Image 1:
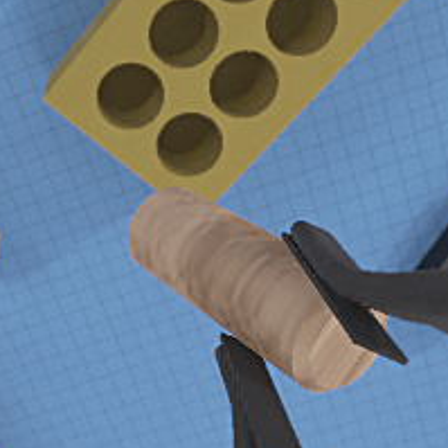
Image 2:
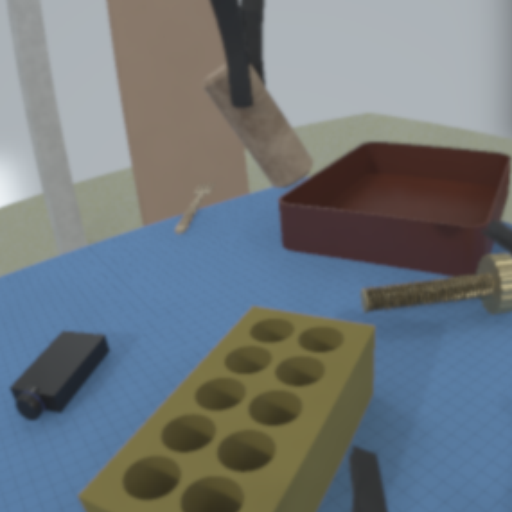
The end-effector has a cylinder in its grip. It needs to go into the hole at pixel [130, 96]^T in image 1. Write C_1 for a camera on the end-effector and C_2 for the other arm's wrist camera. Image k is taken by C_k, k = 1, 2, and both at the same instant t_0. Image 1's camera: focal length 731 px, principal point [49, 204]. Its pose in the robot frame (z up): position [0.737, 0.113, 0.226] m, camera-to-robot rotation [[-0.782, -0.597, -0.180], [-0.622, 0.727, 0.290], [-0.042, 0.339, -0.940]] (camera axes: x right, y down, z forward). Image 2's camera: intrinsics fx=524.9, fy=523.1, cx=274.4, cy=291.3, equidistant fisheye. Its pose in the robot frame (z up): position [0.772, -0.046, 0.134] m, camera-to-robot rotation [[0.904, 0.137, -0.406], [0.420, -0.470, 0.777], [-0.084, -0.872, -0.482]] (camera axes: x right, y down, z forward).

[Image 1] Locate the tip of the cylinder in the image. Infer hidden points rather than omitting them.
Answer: [161, 226]

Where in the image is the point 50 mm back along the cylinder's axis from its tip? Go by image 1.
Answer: [327, 330]

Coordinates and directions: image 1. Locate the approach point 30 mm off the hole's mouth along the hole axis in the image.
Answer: [137, 118]

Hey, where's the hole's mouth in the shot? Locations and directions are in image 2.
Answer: [320, 339]

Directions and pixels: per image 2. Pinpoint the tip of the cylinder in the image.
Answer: [295, 176]

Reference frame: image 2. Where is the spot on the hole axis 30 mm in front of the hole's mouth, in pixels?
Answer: [318, 281]

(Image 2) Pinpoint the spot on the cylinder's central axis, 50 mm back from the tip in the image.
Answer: [228, 78]

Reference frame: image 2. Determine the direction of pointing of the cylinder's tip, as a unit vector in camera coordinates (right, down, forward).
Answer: [0.53, 0.69, 0.48]

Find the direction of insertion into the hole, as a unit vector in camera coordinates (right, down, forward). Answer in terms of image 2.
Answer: [0.08, 0.87, 0.48]

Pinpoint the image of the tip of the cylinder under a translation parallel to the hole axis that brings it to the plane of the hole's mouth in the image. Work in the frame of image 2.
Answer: [305, 324]

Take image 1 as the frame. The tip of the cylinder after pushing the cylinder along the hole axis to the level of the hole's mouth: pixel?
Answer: [138, 142]

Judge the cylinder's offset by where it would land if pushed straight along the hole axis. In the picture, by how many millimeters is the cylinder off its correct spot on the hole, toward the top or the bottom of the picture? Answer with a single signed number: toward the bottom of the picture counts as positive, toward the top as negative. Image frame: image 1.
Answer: +14.7 mm

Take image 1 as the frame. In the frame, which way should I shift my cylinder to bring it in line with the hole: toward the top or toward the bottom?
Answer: top

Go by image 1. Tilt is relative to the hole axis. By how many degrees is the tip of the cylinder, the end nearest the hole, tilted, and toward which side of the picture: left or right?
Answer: 28° to the left

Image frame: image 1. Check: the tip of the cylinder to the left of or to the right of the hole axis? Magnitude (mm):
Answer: right, 3.1 mm

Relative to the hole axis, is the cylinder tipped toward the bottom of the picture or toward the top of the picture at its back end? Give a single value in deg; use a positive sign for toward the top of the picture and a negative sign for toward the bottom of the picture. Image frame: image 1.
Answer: -1

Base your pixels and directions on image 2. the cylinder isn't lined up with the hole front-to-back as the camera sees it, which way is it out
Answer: back, away from the camera

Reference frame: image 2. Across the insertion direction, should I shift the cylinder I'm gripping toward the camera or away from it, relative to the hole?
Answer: I should shift it toward the camera.
